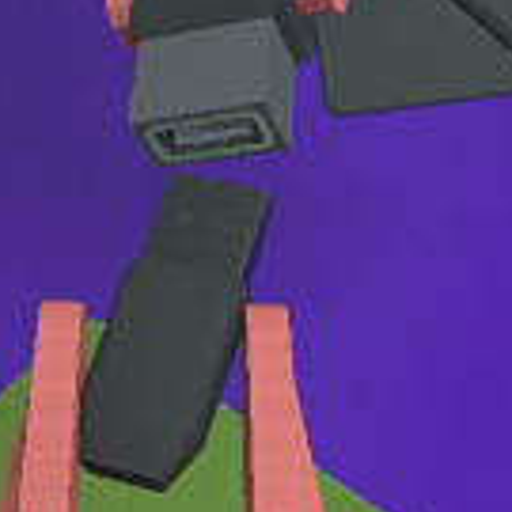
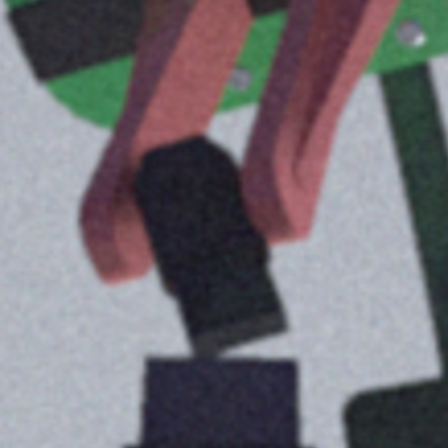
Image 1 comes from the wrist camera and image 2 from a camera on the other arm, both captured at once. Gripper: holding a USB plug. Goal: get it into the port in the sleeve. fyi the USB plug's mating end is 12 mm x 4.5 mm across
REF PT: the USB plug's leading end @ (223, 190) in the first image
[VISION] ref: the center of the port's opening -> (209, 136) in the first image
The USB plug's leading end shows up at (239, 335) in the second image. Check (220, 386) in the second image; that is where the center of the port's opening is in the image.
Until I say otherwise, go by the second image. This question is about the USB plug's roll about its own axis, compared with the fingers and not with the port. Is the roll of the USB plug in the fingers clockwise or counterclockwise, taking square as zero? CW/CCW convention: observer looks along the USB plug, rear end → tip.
Counterclockwise

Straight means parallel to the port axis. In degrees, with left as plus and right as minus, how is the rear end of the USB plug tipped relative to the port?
+14°

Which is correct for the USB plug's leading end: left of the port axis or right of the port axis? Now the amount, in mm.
Right, 2 mm

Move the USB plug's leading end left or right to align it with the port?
Left

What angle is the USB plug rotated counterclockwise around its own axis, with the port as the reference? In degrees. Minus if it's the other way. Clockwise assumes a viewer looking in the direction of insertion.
-12
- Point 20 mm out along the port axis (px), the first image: (193, 281)
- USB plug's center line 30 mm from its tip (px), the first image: (139, 426)
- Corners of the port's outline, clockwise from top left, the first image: (151, 132), (252, 115), (267, 142), (168, 157)
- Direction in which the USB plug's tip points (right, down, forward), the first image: [0.32, -0.86, 0.40]
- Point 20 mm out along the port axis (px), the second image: (222, 271)
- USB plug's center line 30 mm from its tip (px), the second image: (185, 180)
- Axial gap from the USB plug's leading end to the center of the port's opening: 7 mm
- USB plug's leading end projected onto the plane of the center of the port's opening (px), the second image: (239, 380)
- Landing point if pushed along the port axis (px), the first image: (228, 139)

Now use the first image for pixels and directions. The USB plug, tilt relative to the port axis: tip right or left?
Right

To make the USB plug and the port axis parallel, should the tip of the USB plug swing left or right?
Left
